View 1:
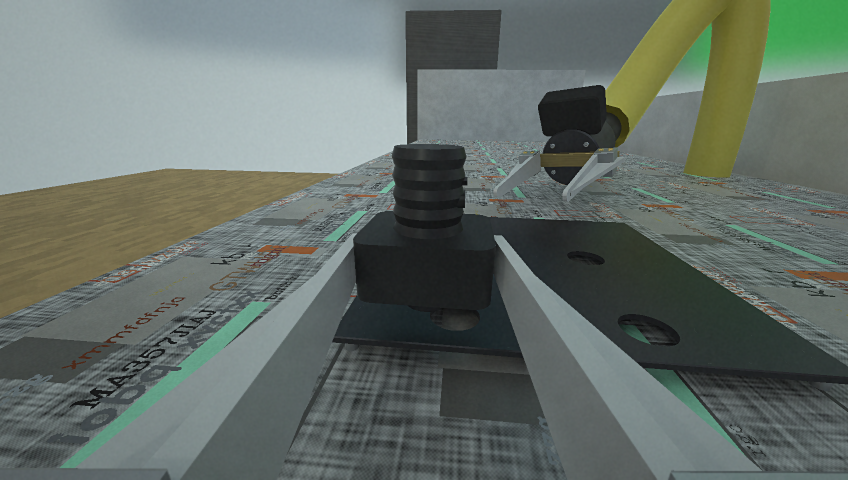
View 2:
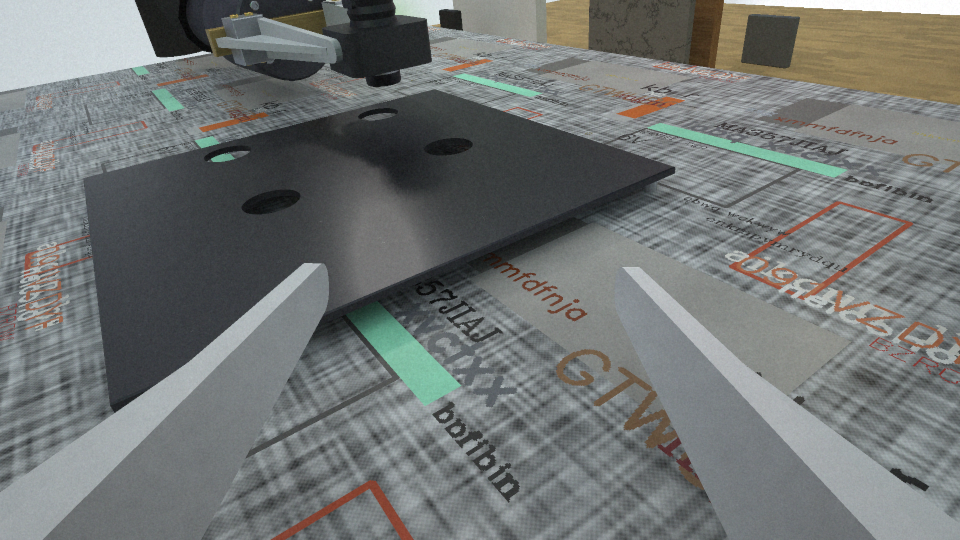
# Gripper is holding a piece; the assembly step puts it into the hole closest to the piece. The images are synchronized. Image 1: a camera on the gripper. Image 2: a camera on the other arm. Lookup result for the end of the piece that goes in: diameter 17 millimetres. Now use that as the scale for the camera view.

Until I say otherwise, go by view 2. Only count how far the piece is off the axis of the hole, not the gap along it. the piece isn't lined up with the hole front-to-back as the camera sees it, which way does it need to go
forward, toward the camera

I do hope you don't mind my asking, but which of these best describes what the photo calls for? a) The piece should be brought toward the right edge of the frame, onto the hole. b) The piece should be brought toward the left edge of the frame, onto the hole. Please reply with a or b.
b
